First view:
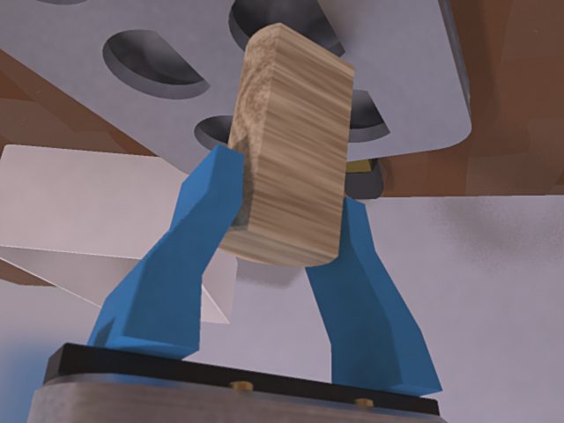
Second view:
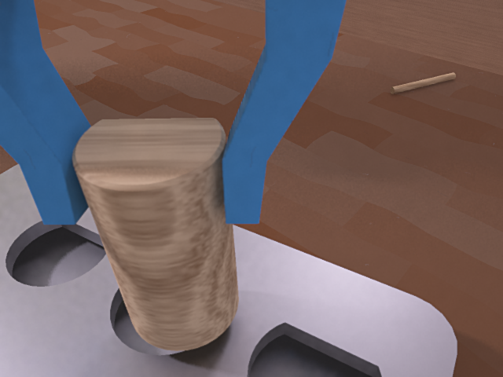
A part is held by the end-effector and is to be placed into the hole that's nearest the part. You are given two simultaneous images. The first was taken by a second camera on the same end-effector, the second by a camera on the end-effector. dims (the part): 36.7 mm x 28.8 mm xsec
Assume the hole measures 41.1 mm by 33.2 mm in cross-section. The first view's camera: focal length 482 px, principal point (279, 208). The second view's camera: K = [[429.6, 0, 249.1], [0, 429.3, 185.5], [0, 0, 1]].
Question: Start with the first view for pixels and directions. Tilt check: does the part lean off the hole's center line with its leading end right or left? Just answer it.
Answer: right

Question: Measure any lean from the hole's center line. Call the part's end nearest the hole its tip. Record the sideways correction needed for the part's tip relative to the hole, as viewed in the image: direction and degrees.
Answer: Left, 2°

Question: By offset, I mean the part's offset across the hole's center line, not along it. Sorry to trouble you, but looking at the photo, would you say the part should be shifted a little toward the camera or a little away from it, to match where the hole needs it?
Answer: toward

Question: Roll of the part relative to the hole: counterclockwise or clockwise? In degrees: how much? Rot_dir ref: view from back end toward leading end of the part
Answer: 28° counterclockwise
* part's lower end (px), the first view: (300, 58)
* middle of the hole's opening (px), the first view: (291, 30)
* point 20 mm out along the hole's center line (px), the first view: (285, 81)
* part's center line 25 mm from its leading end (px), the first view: (291, 123)
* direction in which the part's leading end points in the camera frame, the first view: [0.13, -0.93, 0.35]
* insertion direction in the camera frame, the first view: [0.10, -0.93, 0.36]
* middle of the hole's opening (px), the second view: (169, 301)
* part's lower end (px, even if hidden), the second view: (185, 302)
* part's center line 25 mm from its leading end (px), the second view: (174, 253)
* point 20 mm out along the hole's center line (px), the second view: (161, 264)
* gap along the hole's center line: 5.3 mm
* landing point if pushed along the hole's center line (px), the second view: (187, 311)
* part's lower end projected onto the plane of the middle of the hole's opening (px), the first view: (301, 46)
